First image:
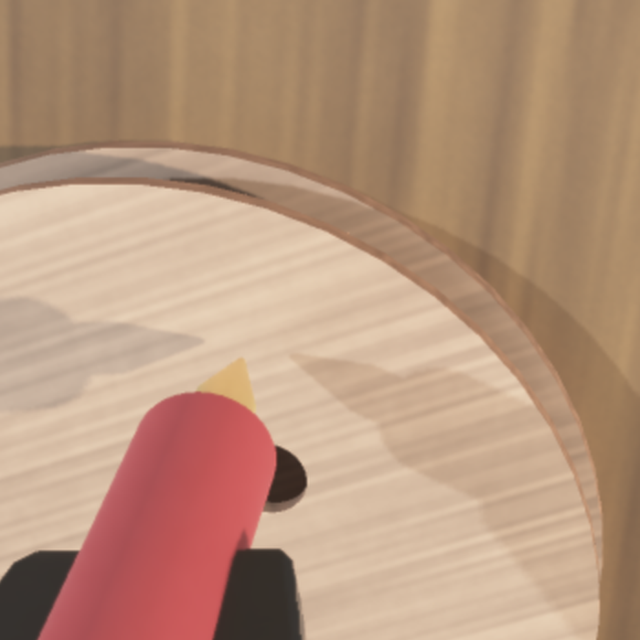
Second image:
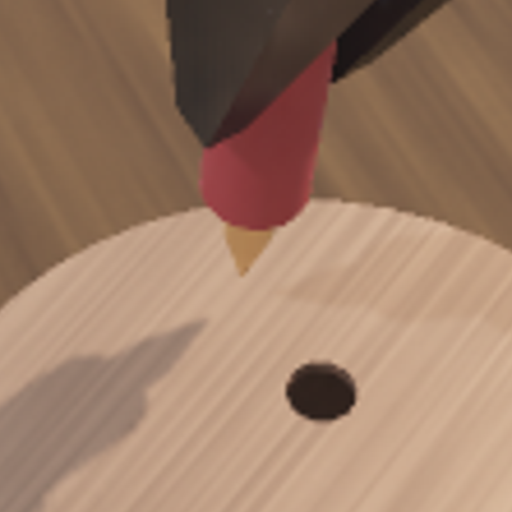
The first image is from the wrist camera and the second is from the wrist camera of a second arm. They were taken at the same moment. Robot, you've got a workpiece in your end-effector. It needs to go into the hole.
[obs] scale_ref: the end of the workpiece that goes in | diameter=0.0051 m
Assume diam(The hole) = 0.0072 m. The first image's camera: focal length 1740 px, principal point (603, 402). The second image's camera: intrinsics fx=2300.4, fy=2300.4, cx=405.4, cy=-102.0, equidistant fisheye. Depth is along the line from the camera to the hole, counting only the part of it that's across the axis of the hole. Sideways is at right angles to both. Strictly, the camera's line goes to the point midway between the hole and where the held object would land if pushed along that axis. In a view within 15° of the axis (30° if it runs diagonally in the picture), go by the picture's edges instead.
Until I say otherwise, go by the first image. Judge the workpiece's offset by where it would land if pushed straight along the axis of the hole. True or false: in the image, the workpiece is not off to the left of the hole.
False

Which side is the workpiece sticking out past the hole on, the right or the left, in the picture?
left

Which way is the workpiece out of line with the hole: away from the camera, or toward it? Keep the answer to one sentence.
It is out of line toward the camera.

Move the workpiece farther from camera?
Yes

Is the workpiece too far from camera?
No

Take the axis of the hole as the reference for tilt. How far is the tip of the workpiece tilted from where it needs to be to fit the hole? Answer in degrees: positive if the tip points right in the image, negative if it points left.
-2°
